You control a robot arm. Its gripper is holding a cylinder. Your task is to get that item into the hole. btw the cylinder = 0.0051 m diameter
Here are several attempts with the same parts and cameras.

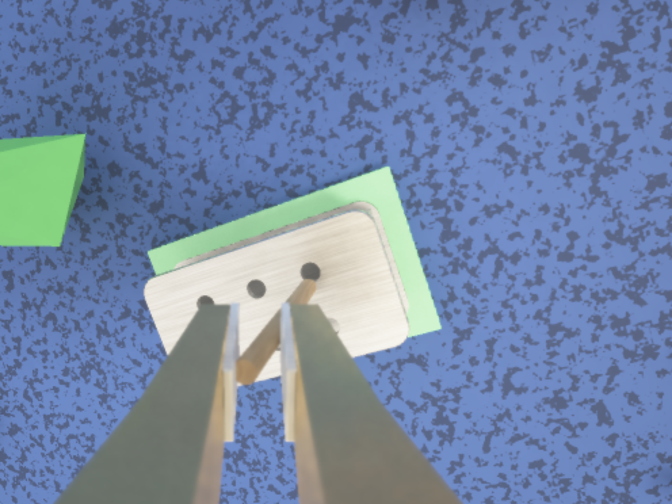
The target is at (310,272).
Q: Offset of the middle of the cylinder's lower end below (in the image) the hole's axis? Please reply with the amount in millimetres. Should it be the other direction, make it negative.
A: 3.4
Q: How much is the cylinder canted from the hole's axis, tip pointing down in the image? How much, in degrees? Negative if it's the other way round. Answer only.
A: 0
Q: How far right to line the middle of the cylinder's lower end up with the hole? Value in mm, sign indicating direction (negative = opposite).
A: -0.2
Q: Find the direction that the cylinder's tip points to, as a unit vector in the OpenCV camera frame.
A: [0.26, -0.21, 0.94]

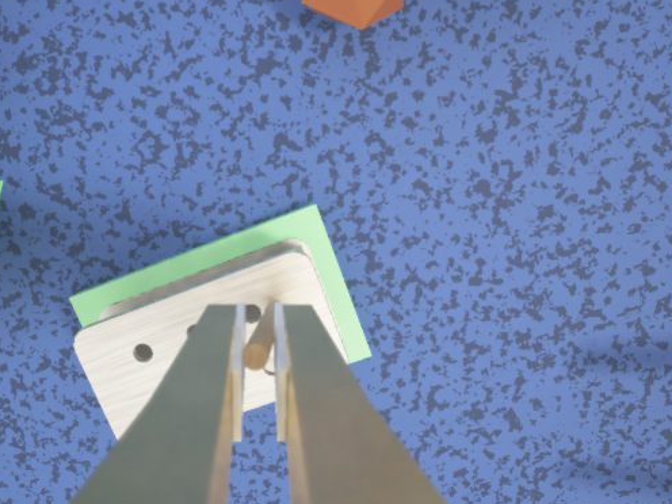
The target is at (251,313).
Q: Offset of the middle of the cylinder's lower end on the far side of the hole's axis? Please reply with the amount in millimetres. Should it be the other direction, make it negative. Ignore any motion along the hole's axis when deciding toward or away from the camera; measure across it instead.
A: -3.1
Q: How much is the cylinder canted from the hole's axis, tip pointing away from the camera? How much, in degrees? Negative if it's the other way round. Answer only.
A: 8
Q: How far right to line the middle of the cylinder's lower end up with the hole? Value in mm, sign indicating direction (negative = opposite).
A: -7.1
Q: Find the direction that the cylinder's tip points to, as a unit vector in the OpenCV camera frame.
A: [0.07, -0.06, 1.00]

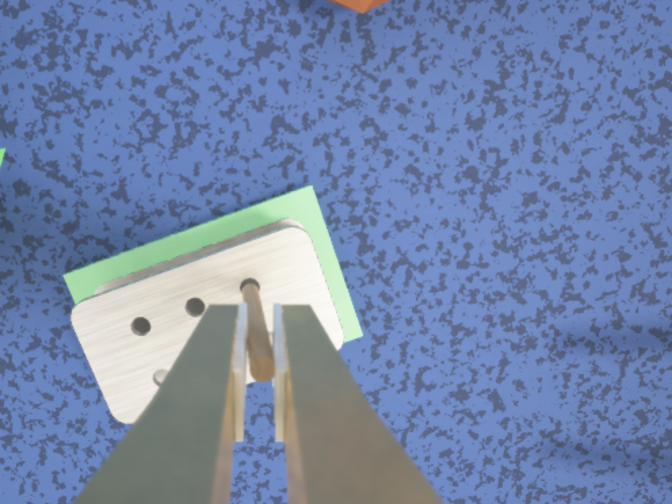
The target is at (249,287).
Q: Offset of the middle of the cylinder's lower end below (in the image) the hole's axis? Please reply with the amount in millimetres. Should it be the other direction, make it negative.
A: 0.0
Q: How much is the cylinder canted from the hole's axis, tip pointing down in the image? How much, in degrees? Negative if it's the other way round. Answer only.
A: 0
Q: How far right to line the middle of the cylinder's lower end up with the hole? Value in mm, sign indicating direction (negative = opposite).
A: -0.2
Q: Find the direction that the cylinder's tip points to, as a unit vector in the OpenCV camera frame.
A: [-0.07, -0.18, 0.98]

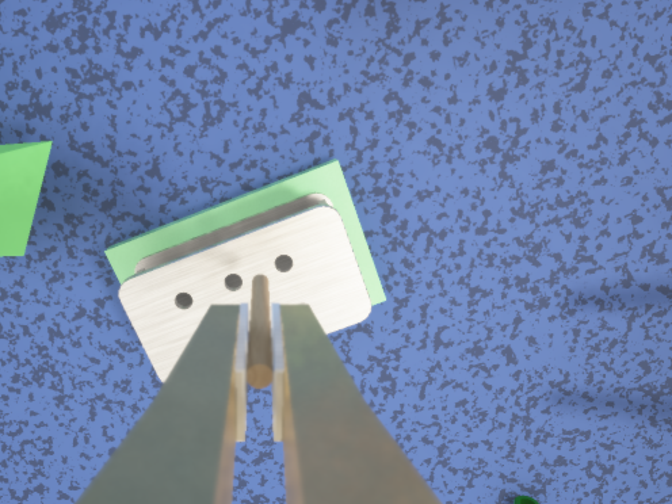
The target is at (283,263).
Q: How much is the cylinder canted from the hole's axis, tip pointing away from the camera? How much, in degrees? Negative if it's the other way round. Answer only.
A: 3
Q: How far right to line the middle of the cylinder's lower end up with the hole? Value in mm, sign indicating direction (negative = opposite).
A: 7.8
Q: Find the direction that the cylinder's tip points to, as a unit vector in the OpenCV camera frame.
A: [-0.01, -0.24, 0.97]

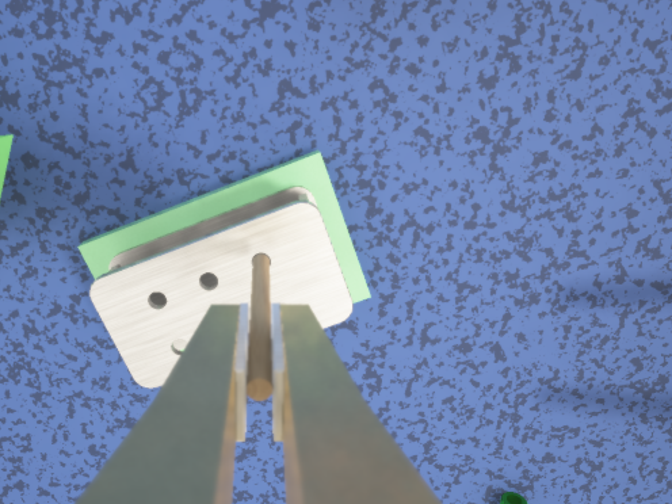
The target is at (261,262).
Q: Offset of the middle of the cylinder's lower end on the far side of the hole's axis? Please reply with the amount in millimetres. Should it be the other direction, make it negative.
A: -4.0
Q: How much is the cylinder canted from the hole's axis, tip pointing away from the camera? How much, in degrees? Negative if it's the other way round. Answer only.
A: -4
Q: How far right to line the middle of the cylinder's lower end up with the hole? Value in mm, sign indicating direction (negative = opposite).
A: 0.0
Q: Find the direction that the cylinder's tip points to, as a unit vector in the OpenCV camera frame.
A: [-0.01, -0.38, 0.92]

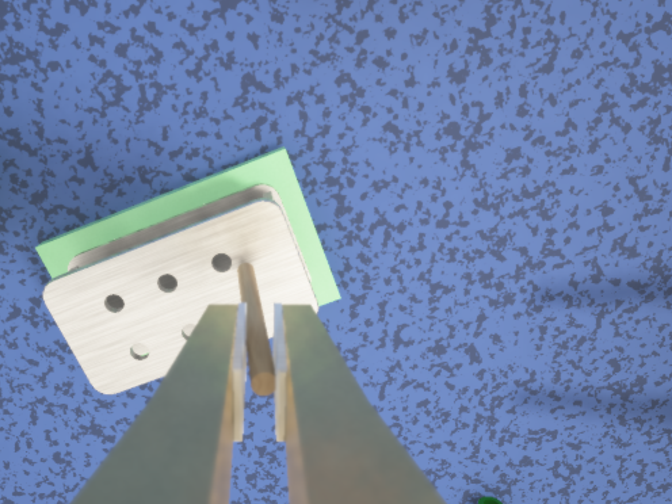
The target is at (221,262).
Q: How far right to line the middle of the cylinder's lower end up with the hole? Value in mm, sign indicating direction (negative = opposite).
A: -7.5
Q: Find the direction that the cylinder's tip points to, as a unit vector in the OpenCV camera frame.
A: [-0.09, -0.32, 0.94]

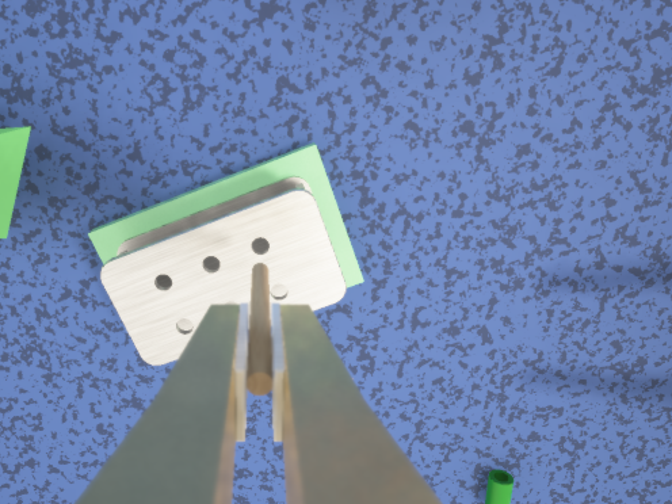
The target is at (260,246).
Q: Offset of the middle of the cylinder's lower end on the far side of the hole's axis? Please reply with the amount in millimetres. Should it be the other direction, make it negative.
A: 0.0
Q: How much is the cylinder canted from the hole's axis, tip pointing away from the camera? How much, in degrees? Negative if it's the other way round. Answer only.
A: 0
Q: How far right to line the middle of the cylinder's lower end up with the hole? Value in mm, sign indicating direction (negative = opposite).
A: 0.0
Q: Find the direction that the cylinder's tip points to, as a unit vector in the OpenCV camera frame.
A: [-0.01, -0.32, 0.95]

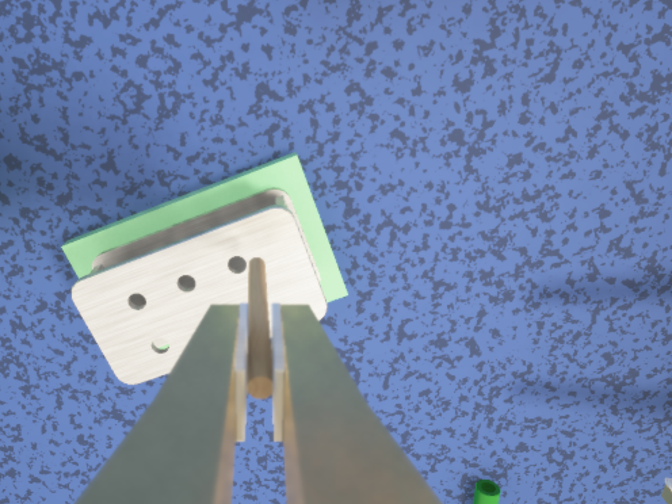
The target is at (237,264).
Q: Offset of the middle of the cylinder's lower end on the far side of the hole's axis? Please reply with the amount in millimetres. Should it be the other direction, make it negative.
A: -6.6
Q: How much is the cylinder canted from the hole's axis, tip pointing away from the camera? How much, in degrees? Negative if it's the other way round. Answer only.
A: 0
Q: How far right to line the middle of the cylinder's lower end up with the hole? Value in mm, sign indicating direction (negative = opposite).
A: -6.1
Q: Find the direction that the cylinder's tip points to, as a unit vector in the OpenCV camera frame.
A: [-0.03, -0.36, 0.93]
